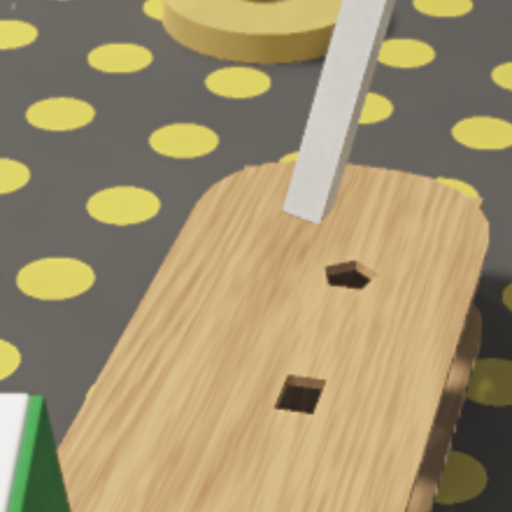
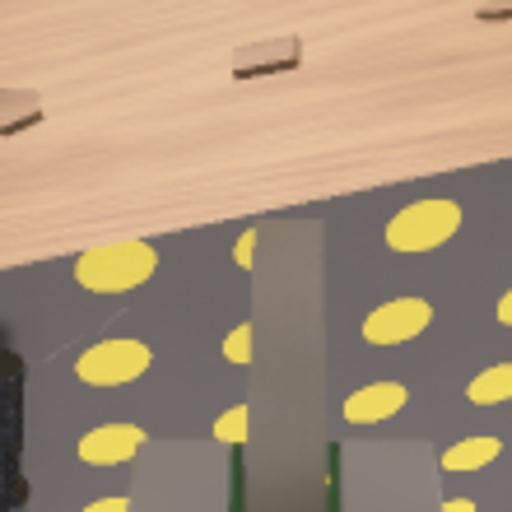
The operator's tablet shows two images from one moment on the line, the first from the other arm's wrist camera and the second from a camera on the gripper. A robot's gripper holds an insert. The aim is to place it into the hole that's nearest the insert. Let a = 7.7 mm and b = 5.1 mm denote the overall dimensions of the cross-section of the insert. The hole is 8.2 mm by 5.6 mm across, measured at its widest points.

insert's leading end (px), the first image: (307, 212)
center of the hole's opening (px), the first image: (300, 394)
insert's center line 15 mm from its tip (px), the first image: (338, 105)
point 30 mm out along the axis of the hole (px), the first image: (301, 204)
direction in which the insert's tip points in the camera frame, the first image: [-0.30, 0.86, 0.42]
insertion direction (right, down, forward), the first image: [-0.05, 0.78, 0.63]
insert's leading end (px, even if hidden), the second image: (288, 233)
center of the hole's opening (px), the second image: (266, 57)
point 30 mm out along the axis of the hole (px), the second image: (332, 248)
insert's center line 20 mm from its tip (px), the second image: (287, 356)
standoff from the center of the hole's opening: 26.4 mm
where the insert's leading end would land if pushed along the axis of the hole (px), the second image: (232, 65)
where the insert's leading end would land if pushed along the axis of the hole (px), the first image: (306, 376)
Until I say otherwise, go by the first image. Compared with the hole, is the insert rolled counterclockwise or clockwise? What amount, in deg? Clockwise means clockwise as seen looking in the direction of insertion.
3° clockwise
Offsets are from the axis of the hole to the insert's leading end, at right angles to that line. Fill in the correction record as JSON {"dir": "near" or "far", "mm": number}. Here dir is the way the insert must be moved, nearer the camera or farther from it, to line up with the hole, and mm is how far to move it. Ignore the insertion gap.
{"dir": "near", "mm": 4.1}
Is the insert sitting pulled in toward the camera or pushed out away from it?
Pushed out away from the camera, 4.1 mm.
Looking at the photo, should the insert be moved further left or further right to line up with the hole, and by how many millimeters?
Further left, 0.8 mm
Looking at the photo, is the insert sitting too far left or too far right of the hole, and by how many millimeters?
Too far right, 0.8 mm
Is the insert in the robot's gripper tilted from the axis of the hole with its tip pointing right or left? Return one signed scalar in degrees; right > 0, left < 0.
-15
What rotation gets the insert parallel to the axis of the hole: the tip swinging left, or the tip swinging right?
right
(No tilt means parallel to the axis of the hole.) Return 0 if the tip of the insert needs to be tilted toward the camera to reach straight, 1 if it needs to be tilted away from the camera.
1
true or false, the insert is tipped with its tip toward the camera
true
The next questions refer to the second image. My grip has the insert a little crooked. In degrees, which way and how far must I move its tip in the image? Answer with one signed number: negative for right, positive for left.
12°
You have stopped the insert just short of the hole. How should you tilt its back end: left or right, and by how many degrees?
Right, 12°
